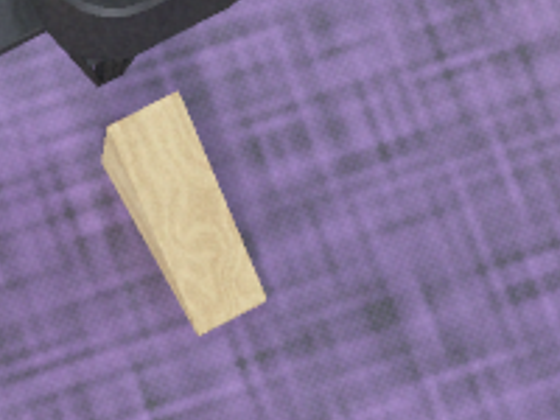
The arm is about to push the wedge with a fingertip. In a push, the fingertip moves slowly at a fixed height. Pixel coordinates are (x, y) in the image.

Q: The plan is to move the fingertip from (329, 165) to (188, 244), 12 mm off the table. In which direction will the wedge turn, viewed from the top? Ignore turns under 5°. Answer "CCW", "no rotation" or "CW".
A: CW
